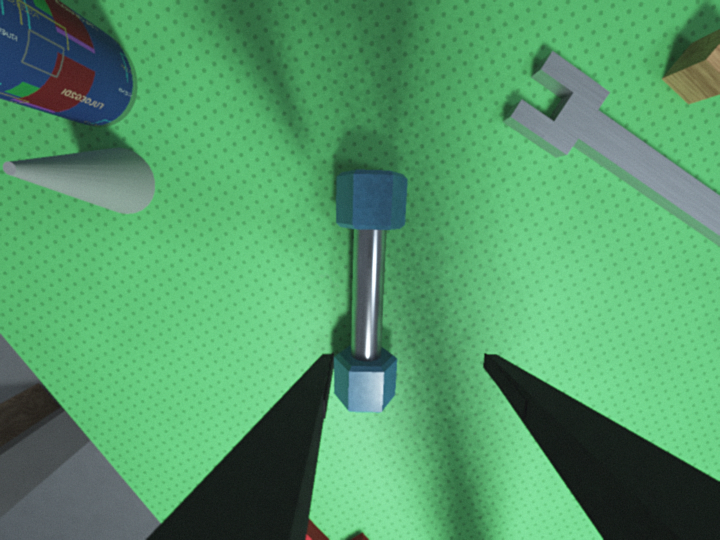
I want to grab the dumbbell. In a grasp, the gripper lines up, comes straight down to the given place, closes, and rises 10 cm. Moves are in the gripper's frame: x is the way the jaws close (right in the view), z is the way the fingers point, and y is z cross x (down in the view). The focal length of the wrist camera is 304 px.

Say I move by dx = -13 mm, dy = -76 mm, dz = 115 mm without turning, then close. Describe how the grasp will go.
It swings in the fingers, since they grip too far from its center of mass.

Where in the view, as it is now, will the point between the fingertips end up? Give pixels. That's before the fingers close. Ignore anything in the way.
[370, 187]

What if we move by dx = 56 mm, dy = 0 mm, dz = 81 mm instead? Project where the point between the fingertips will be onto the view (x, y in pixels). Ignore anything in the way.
[471, 301]

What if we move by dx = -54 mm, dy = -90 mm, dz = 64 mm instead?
[299, 156]
